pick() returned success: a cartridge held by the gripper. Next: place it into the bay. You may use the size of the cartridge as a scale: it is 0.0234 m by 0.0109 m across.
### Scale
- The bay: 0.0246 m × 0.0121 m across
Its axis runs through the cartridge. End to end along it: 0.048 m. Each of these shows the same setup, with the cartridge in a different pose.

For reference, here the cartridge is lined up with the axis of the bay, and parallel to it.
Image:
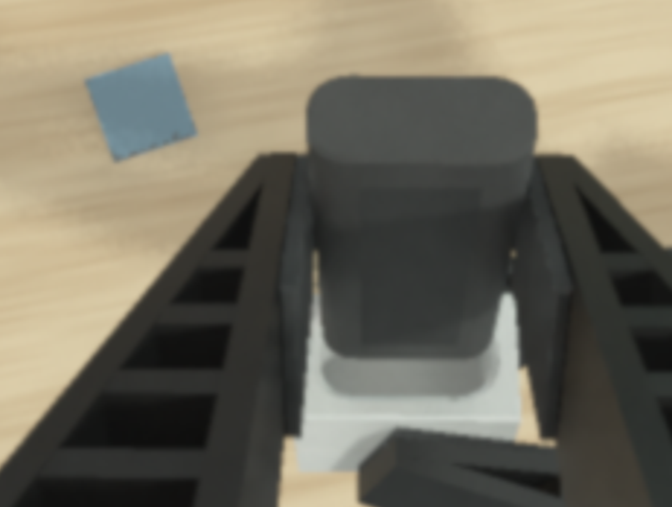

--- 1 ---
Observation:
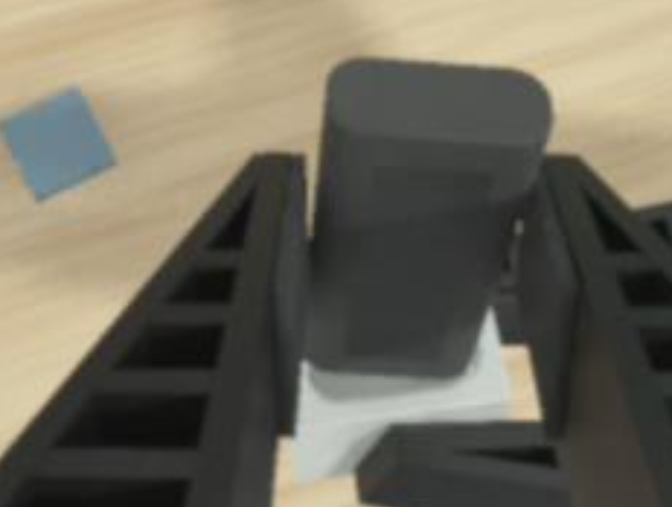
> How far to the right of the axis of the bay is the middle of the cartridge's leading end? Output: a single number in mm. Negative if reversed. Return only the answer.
-0.5

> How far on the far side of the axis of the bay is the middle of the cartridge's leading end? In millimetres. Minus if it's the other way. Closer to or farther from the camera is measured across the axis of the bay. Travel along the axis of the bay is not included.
-4.2

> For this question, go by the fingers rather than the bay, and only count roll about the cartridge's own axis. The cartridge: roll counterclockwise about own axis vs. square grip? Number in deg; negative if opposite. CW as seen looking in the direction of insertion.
0

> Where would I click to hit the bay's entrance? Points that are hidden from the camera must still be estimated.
(389, 351)

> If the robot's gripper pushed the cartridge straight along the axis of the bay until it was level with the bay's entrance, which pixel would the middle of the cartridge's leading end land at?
(384, 377)

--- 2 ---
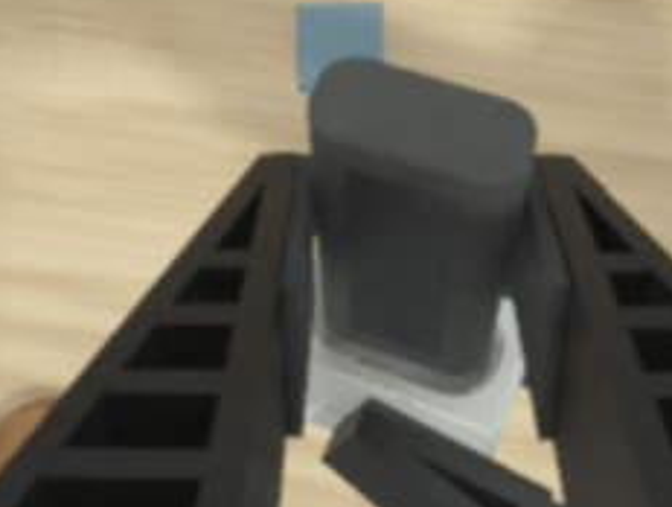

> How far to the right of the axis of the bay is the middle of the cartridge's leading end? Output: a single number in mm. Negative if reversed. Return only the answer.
-0.1

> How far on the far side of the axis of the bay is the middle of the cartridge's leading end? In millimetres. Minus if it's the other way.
-0.1

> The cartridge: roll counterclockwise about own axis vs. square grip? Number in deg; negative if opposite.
-20

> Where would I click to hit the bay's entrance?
(407, 329)

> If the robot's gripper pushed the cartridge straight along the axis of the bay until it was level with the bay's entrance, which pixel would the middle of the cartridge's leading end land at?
(407, 329)

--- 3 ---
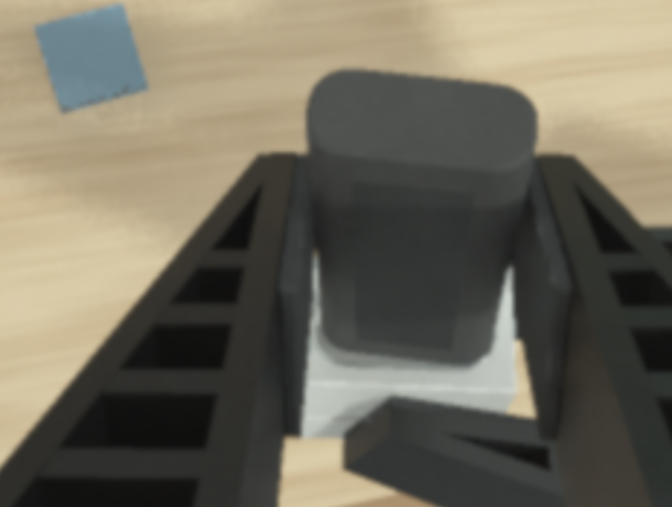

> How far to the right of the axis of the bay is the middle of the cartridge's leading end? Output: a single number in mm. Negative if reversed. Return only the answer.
0.8

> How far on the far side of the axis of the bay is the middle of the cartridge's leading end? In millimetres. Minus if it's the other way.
-3.0

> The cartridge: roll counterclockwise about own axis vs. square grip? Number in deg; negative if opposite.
-7

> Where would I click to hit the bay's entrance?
(402, 322)

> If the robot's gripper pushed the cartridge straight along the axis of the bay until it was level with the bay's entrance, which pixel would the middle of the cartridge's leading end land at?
(402, 342)

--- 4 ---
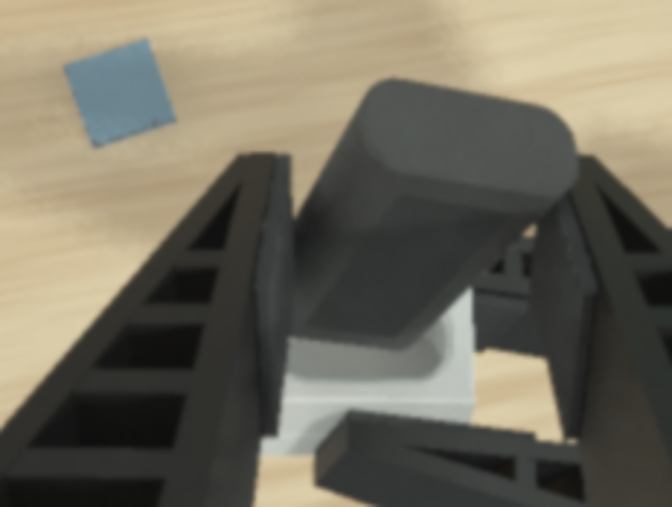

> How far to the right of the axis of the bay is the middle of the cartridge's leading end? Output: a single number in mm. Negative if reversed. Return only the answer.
-2.6

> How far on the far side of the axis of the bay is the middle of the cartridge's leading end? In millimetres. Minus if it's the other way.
0.4

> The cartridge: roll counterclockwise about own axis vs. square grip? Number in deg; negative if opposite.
-1

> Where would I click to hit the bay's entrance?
(359, 336)

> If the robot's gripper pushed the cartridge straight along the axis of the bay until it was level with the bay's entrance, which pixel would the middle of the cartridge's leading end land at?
(341, 333)

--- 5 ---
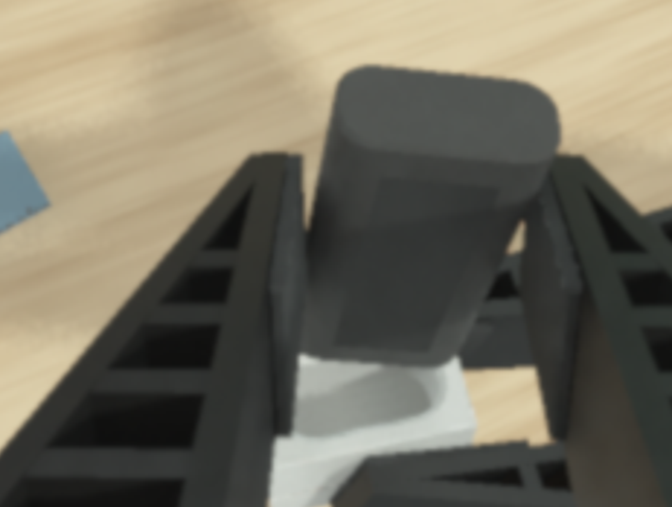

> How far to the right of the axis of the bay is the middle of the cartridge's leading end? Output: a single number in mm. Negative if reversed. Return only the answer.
1.4

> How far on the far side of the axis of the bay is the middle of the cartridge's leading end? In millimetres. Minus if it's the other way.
-1.3

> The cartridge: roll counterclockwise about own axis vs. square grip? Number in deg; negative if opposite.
0

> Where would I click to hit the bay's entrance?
(359, 387)

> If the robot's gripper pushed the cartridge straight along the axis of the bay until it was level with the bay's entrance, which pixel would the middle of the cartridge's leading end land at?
(367, 396)

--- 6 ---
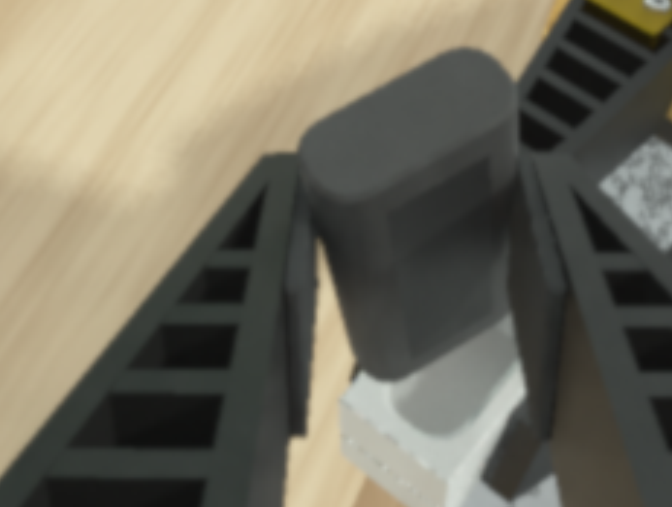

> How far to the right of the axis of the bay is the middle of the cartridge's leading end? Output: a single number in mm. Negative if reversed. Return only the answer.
-4.9

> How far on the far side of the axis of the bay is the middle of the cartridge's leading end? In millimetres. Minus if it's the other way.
0.1

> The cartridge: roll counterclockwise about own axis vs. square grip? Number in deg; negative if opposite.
31

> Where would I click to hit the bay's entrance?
(462, 357)

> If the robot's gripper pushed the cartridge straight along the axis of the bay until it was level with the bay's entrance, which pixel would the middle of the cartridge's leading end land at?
(428, 352)

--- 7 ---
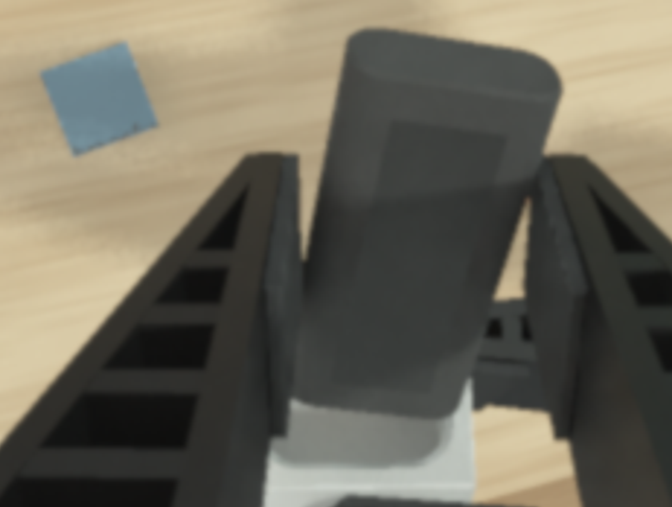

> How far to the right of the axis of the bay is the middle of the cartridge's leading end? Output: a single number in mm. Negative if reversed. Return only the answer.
2.2

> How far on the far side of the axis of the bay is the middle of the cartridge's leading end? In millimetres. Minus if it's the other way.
0.9

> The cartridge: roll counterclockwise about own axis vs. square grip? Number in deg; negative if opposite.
2

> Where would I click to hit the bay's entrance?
(354, 417)

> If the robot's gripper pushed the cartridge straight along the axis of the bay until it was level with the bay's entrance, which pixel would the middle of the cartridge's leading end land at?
(370, 410)
